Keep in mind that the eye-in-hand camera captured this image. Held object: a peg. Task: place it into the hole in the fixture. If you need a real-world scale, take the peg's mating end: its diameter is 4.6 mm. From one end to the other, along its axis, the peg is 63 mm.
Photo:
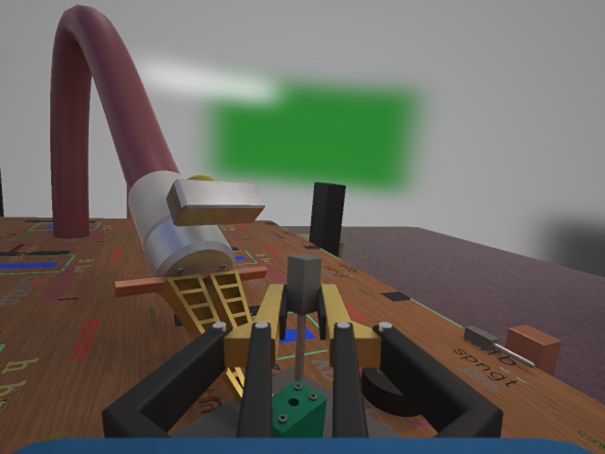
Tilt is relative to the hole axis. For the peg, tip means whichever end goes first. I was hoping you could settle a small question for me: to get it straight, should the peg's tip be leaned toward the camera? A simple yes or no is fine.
No
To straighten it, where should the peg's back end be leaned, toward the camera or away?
It should be leaned toward the camera.
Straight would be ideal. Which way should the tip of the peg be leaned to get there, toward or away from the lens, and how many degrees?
Away from the lens, 5°
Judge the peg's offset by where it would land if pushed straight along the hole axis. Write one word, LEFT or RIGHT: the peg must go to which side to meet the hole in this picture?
LEFT
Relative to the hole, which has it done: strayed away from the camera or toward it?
away
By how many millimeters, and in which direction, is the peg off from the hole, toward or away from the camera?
3.8 mm away from the camera
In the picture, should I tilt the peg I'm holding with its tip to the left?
Yes
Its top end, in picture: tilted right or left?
left
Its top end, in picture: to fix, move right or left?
right
